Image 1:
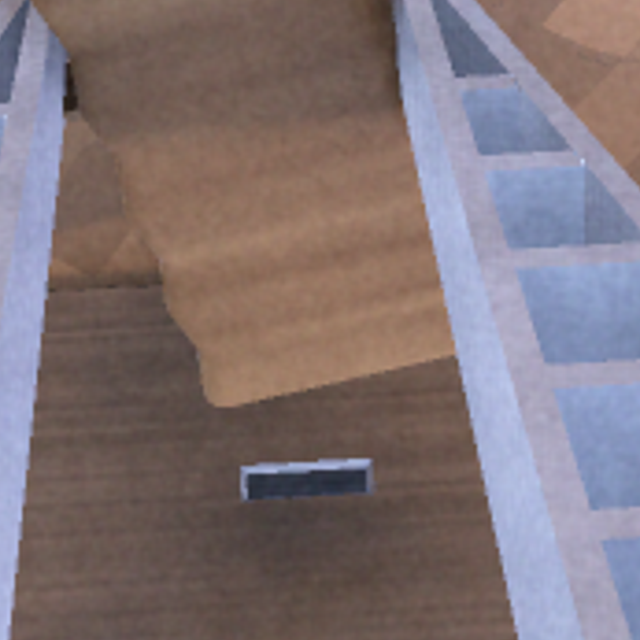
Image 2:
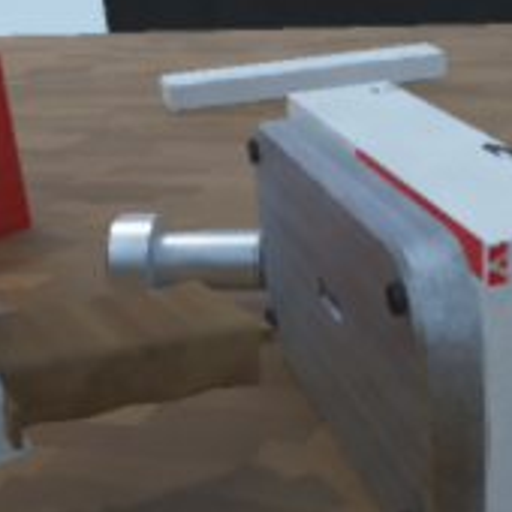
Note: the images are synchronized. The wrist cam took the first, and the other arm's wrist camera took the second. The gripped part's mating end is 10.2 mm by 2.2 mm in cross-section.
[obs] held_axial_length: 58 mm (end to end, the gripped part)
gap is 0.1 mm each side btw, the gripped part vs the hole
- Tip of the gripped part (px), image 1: x=351, y=367
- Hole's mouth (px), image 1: x=307, y=479
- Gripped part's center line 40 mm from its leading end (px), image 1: x=235, y=46
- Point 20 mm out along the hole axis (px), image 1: x=302, y=315
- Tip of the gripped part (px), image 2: x=260, y=324
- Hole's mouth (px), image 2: x=329, y=299
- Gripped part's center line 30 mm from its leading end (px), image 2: x=50, y=360
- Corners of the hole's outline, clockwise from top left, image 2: x=318, y=279, x=339, y=303, x=340, y=320, x=320, y=295
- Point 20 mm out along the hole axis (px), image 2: x=186, y=323
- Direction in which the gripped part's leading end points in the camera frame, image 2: [0.89, -0.19, 0.42]
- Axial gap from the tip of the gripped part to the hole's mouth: 9.3 mm
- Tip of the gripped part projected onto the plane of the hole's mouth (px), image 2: x=323, y=313
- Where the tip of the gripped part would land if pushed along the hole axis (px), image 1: x=352, y=440
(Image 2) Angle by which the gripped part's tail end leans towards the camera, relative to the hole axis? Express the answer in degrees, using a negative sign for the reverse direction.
13
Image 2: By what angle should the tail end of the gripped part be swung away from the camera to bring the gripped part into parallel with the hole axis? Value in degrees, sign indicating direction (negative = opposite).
13
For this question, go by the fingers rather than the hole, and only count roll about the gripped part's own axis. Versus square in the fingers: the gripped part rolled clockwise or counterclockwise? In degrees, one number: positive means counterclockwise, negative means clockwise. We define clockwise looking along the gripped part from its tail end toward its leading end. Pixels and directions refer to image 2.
3
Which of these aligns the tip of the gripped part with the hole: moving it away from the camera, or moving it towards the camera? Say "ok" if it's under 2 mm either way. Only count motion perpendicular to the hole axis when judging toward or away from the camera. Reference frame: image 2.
Towards
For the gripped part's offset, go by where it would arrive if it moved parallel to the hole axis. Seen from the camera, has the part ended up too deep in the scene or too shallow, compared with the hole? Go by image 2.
Too deep
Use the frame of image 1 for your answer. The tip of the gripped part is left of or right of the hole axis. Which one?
Right
